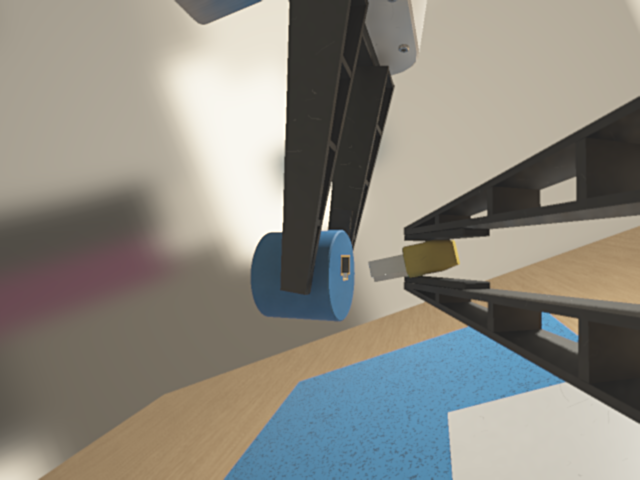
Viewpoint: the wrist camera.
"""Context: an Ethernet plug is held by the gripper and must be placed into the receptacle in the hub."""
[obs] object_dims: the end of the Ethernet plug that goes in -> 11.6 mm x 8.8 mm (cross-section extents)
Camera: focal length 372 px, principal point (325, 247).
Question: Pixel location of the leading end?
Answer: (373, 269)
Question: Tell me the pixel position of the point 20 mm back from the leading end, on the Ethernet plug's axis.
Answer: (420, 259)
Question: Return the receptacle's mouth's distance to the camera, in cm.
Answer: 16.1 cm
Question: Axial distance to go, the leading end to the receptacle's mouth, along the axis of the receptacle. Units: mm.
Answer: 12.1 mm
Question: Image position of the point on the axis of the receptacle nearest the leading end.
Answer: (373, 265)
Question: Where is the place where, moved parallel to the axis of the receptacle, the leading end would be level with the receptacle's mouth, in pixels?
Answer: (345, 268)
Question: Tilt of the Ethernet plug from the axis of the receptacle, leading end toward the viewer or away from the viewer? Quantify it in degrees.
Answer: 4° away
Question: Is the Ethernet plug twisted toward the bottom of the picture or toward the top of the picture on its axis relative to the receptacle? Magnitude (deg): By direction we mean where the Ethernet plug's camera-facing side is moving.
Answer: 0°
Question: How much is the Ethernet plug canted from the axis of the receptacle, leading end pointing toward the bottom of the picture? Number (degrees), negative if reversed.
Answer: 12
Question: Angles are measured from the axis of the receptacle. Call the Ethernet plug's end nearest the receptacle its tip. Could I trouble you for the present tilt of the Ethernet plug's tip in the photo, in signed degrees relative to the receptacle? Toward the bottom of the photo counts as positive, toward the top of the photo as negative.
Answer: +12°
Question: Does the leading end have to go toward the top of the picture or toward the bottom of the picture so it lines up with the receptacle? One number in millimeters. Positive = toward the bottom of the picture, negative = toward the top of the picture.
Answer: -1.6
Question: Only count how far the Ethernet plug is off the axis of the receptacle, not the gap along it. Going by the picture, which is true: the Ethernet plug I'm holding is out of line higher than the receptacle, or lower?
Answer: lower
